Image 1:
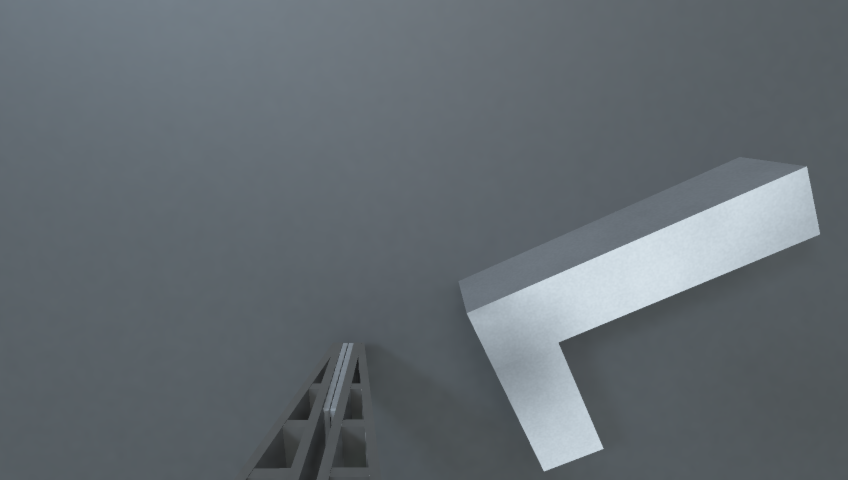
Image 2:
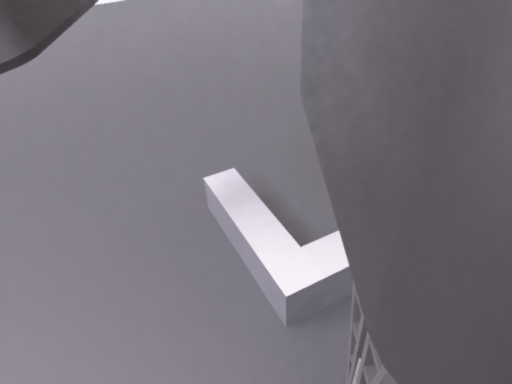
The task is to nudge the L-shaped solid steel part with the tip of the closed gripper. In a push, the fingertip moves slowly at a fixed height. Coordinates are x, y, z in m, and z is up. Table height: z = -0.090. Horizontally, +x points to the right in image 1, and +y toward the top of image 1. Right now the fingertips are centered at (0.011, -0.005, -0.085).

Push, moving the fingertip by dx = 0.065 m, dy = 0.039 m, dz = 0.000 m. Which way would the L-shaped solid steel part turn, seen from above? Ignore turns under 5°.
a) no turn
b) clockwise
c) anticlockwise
b
